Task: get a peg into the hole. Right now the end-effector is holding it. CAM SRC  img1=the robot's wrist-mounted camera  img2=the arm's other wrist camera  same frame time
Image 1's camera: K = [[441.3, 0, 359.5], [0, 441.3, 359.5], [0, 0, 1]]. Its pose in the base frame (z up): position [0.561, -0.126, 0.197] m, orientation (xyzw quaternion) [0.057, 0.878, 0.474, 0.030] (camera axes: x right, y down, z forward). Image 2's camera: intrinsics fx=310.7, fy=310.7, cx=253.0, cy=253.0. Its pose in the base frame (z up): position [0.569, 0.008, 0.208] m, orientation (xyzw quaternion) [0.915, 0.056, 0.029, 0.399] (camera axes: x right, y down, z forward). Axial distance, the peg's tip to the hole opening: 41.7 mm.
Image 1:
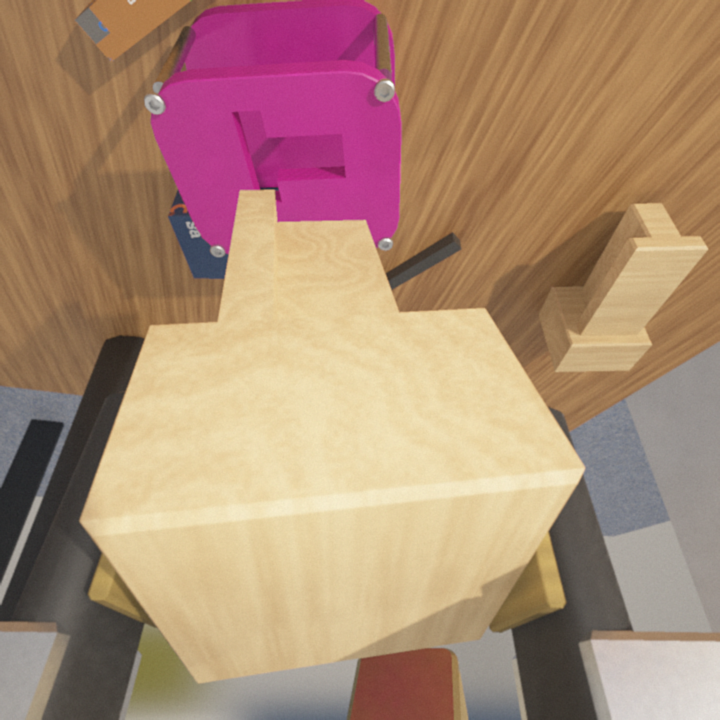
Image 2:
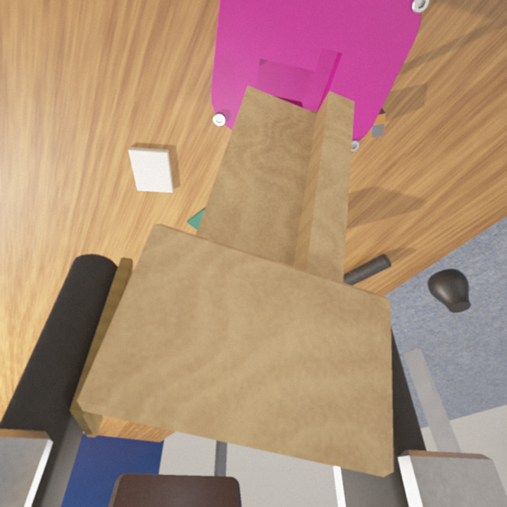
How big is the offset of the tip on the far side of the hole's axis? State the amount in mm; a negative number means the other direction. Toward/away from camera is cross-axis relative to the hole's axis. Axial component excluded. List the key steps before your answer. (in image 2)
Image 2: tip at [286, 121], hole at [292, 86]
Image 1: tip at [307, 246], hole at [294, 159]
Let g be the gap along the axis, d the offset away from image 2's camera, and s the offset to the right in image 2
s ≈ -5.2 mm
In image 2 it looks 9.9 mm out along the axis: 0.34 g + 0.94 d + 0.04 s = 9.9
In image 1 it looks 22.2 mm out along the axis: 0.55 g - 0.58 d + 0.6 s = 22.2
Solving: g = 41.5 mm, d = -4.3 mm
Answer: -4.3
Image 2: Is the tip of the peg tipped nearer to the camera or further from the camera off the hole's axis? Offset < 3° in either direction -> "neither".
nearer
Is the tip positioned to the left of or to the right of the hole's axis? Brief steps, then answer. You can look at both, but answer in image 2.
Tip at [286, 121], hole at [292, 86]
Gap along the axis ≈ 41.7 mm
Pushed straight in, it lands at [279, 80]
Its miss has a component of 11.9 px to the left
Scale that way ≈ 2.27 px/mm
Offset = 11.9 / 2.27 = 5.2 mm
Answer: left
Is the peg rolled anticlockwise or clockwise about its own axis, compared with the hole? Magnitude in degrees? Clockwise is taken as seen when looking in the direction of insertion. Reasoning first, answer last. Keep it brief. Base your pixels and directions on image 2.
Across its tip, its midline runs from [245, 104] to [326, 137]
Matched to the hole, that would run from [244, 109] to [328, 133]
So it's rolled about 6° clockwise
Answer: 6° clockwise
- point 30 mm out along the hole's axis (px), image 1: [286, 217]
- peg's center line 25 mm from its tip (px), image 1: [312, 291]
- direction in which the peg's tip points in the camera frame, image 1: [-0.14, -0.65, 0.75]
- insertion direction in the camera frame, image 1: [0.00, -0.84, 0.55]
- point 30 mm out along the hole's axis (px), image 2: [299, 114]
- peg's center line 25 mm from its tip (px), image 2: [275, 172]
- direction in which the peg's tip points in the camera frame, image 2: [0.20, -0.85, 0.48]
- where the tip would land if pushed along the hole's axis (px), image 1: [314, 162]
